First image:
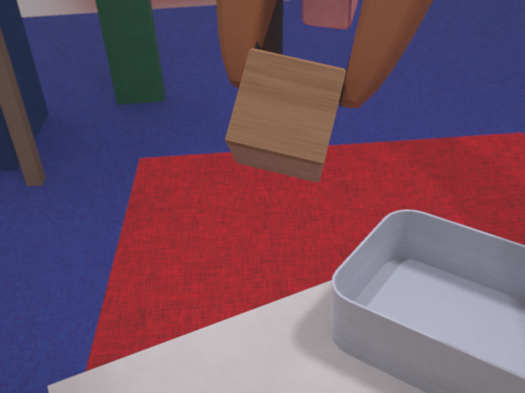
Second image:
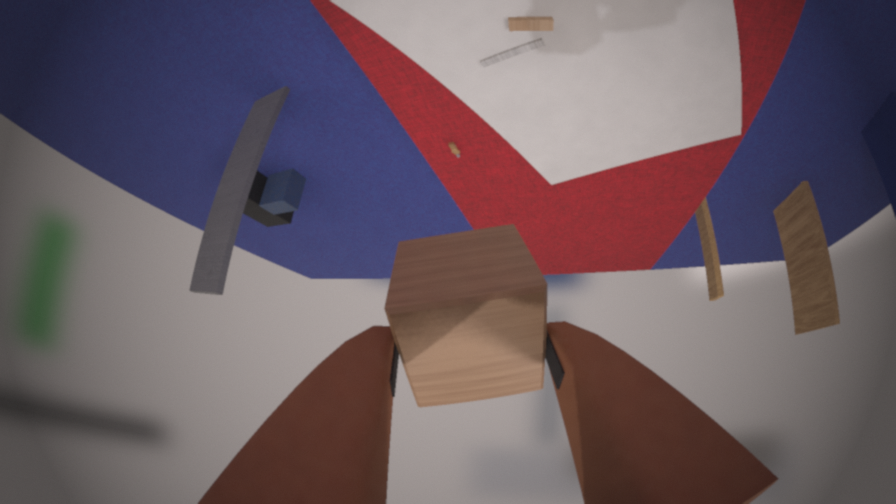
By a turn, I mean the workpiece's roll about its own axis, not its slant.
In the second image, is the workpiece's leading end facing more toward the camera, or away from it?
Away
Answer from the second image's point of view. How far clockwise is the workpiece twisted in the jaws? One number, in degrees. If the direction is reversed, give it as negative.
-9
